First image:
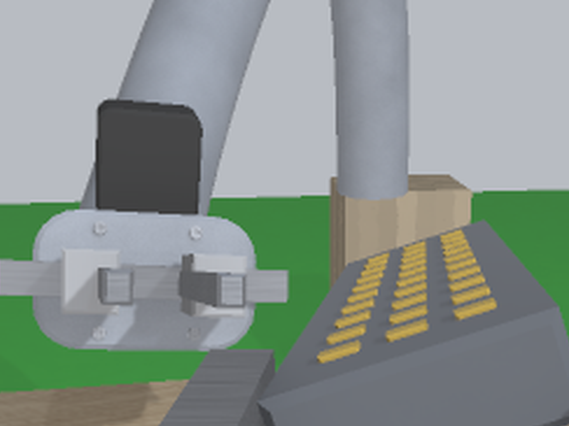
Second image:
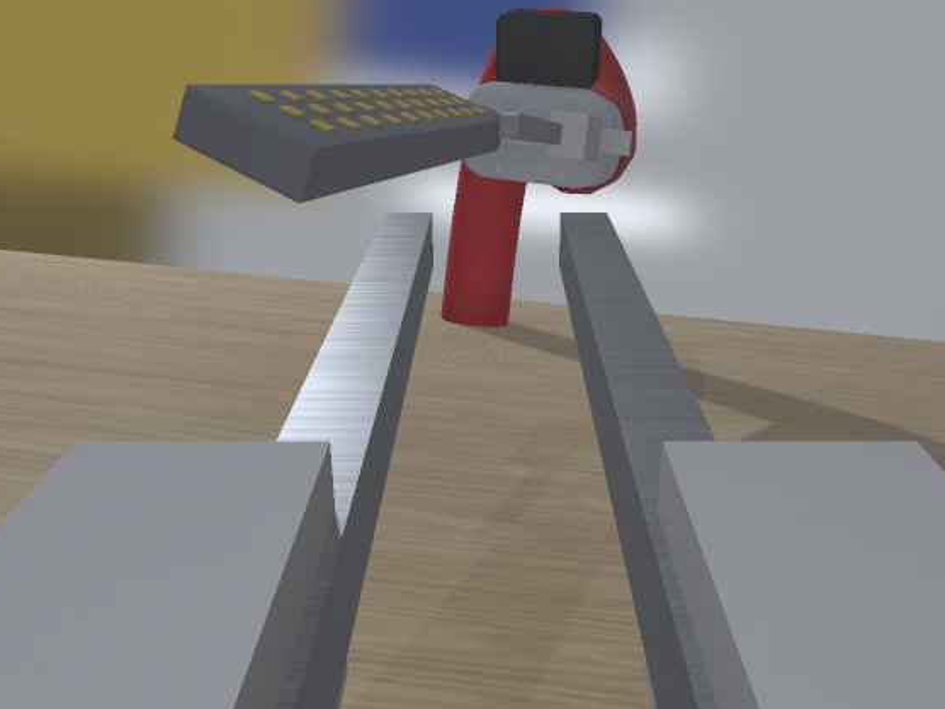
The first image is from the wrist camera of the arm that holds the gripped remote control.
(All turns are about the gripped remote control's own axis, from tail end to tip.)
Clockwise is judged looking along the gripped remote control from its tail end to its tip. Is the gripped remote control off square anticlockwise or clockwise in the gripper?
anticlockwise
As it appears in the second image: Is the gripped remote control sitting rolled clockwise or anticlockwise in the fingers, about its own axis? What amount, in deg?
clockwise, 18°
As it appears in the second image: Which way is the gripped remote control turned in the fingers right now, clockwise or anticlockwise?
clockwise
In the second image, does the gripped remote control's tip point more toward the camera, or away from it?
toward
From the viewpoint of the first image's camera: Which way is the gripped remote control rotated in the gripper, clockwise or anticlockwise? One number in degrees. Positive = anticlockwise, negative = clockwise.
18
